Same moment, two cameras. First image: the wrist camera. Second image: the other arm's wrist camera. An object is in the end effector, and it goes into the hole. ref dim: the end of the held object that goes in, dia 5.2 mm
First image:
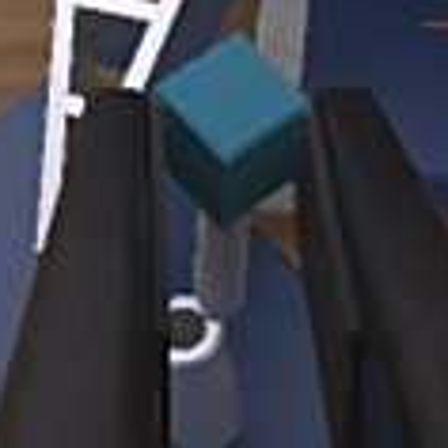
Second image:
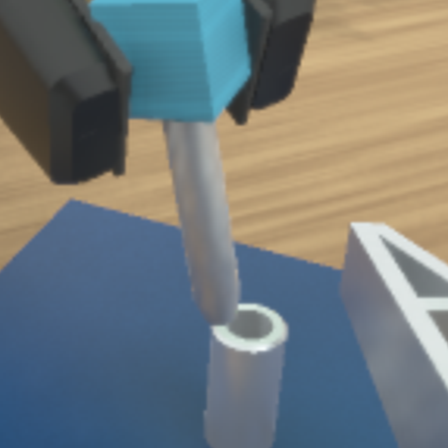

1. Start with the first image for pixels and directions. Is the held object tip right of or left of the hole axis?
Right
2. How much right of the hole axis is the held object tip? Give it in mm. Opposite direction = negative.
4.2
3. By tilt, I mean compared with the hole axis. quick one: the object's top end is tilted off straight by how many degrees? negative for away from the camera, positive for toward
+6.7°
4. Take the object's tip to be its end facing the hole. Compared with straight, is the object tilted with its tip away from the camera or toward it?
It's tilted with its tip away from the camera.
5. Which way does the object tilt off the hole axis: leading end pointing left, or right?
Left
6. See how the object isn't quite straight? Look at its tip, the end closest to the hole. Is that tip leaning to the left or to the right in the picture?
Left
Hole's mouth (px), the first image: (183,328)
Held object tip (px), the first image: (218,308)
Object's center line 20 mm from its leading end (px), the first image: (225,206)
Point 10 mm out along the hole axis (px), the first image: (169,273)
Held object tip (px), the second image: (220,315)
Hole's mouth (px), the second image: (249,324)
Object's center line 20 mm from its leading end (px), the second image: (194,160)
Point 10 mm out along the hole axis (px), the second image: (256,252)
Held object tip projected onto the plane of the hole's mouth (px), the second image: (218,336)
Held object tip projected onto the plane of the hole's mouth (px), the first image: (221,323)
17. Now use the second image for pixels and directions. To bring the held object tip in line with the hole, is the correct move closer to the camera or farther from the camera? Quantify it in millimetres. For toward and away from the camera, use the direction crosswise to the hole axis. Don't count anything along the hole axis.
2.6 mm farther
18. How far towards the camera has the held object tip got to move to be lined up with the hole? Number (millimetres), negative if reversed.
-2.6
